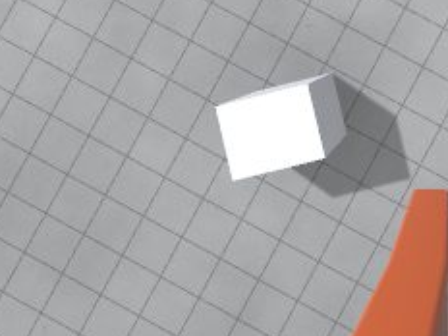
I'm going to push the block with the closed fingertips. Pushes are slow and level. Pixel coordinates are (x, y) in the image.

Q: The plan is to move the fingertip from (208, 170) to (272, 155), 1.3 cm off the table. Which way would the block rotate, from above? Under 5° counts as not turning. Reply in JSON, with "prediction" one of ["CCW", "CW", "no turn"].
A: {"prediction": "CCW"}
